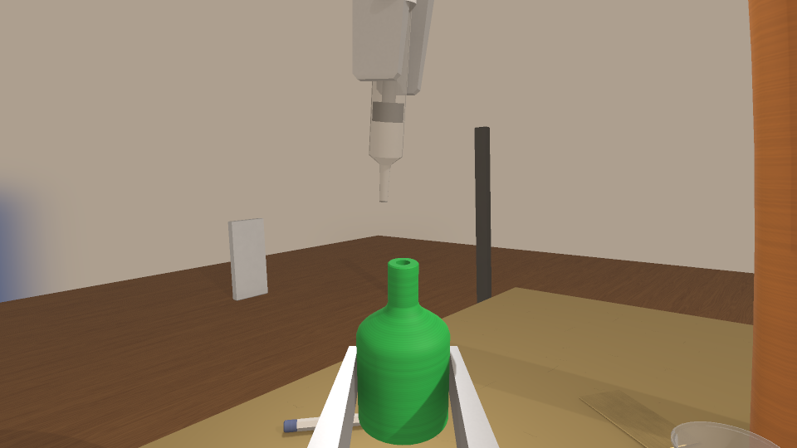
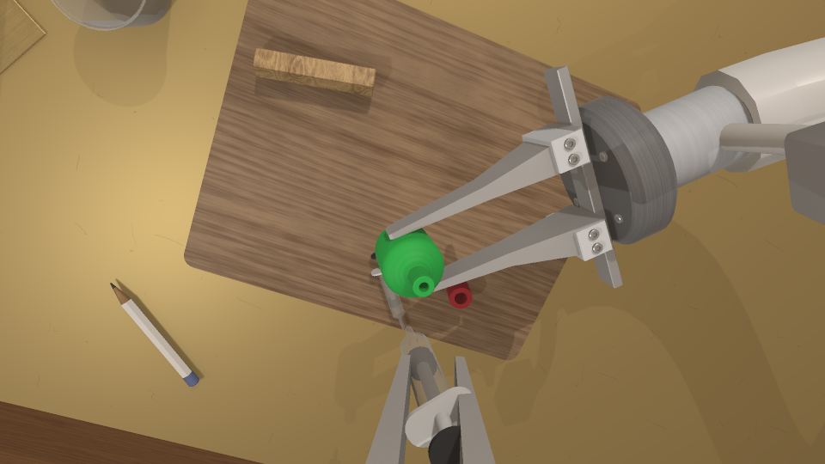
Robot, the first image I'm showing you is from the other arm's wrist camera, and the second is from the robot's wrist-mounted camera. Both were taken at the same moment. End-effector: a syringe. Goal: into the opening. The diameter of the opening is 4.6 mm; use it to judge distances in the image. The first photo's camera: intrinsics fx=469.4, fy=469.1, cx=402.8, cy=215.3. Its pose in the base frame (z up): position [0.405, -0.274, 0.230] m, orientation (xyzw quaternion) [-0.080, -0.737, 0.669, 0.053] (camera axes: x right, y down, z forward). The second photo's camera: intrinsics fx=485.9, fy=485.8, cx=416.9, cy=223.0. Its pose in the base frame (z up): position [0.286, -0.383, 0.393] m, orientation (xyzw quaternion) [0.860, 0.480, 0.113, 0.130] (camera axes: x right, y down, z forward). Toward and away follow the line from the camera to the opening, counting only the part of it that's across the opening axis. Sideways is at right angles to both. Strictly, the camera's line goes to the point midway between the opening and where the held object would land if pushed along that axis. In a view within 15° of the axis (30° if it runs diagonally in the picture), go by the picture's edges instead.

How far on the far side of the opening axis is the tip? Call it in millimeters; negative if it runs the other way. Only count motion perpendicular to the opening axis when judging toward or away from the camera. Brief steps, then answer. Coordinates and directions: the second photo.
The second photo: tip at [408, 329], opening at [424, 287]
The first photo: tip at [383, 201], opening at [403, 262]
Let g be the gap along the axis, d the offset away from the second photo's camera, and s the offset to the right in the second photo
s ≈ -13.4 mm
In the second photo it looks 12.0 mm out along the axis: 0.43 g + 0.9 d + 0.07 s = 12.0
In the first photo it looks 20.5 mm out along the axis: 0.94 g - 0.01 d - 0.34 s = 20.5
Solving: g = 17.0 mm, d = 6.2 mm
Final answer: 6.2
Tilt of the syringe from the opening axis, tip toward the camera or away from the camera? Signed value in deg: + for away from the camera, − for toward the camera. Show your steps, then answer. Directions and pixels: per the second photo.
If it were straight, the syringe would be seen about 29° from end-on
It's seen about 25° from end-on
Its rear end leans 29 - 25 = 4° toward the camera, so its tip points away from the camera
Final answer: 4
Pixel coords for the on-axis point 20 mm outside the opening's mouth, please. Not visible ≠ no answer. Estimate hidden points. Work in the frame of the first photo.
[403, 201]
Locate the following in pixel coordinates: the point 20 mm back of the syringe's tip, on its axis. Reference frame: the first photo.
[386, 142]
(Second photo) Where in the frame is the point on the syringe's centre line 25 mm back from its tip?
[419, 357]
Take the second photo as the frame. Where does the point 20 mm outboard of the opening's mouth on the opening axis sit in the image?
[434, 305]
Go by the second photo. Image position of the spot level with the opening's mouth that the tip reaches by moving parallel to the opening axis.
[401, 311]
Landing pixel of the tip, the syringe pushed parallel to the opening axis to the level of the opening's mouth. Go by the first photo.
[383, 249]
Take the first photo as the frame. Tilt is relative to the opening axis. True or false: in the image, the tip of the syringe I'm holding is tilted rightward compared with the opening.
False
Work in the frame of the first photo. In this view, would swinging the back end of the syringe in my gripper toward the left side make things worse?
No
